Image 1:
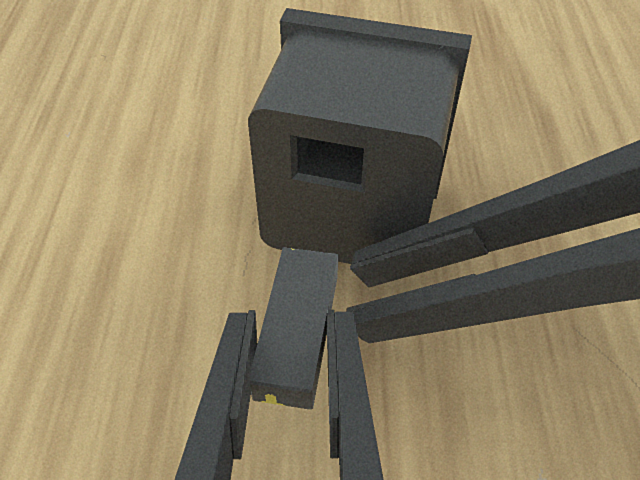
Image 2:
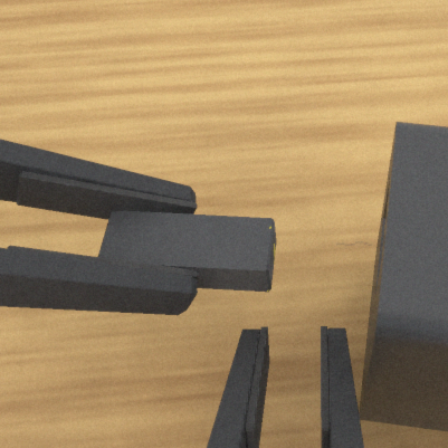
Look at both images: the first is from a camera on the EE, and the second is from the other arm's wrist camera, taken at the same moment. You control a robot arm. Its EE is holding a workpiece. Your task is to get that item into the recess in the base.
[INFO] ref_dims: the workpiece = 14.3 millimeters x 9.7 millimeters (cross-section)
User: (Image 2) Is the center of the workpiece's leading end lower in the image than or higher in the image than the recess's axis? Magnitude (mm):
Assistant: 7.1 mm lower

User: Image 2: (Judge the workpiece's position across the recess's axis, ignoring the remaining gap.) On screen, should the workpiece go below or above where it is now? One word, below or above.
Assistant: above

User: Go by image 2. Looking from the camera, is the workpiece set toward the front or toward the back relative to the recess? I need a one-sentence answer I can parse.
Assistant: It is set toward the back.

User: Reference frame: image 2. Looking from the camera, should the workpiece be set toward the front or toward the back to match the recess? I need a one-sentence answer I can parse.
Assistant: It should be set toward the front.

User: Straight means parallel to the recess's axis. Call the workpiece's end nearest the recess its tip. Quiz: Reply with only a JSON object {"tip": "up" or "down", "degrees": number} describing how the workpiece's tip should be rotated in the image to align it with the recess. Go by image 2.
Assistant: {"tip": "down", "degrees": 4}

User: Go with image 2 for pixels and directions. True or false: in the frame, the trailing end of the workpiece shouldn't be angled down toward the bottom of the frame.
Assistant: True

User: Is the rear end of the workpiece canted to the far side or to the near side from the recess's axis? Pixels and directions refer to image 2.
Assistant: near side
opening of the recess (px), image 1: (328, 164)
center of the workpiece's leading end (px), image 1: (311, 260)
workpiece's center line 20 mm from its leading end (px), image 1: (296, 326)
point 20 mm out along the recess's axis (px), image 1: (309, 219)
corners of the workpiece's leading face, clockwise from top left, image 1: (285, 247), (336, 253), (335, 273), (287, 267)
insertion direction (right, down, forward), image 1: [0.24, -0.76, 0.61]
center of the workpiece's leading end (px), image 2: (272, 255)
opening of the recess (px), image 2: (382, 236)
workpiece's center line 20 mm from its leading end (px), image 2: (187, 250)
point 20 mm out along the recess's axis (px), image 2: (291, 225)
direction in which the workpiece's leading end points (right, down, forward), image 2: [1.00, 0.05, -0.02]
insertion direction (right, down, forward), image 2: [0.99, 0.12, -0.06]
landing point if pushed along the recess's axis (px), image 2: (377, 267)
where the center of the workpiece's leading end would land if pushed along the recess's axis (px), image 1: (332, 193)

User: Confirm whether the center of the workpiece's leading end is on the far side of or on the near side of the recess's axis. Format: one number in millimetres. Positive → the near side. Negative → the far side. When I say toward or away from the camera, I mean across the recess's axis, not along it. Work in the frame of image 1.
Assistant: -10.6

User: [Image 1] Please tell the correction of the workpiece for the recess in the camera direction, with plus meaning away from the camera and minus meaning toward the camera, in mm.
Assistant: -10.6 mm

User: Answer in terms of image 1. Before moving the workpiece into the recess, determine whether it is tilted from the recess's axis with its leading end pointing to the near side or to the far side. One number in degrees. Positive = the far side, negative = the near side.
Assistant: 1
